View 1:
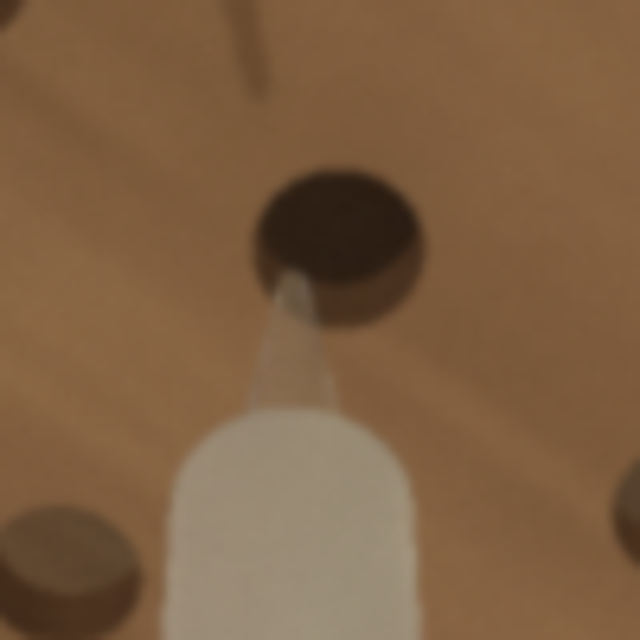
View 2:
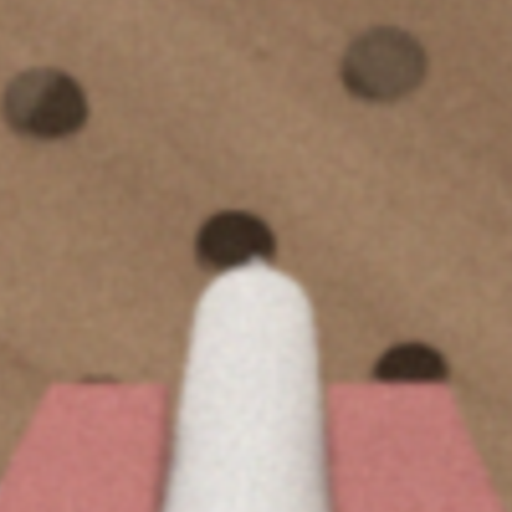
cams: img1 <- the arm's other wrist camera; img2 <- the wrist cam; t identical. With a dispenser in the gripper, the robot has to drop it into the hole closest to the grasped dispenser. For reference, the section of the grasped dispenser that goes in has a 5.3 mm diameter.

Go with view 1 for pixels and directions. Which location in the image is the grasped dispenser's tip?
(293, 280)
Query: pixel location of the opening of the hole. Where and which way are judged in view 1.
(338, 250)
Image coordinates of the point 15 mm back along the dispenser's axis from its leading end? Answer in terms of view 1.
(292, 464)
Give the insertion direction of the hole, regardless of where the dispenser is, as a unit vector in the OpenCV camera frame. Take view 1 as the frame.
[0.00, -0.53, 0.85]
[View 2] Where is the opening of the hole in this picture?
(235, 249)
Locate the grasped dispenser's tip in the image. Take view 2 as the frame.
(256, 263)
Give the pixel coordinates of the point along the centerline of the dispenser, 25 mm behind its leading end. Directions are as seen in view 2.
(253, 352)
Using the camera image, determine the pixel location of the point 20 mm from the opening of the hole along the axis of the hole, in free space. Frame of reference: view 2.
(229, 333)
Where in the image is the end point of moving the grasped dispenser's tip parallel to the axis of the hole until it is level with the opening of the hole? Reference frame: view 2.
(256, 249)
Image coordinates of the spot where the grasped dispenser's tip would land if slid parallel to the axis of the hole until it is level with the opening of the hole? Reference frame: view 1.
(293, 249)
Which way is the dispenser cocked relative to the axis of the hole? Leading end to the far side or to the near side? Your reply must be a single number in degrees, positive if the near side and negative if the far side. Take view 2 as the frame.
-5
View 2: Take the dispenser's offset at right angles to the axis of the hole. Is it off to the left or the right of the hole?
right
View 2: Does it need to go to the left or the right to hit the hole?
left
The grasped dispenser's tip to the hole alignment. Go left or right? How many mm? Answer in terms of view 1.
right, 2 mm
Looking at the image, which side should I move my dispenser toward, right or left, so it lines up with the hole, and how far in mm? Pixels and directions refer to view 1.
Right, 2 mm
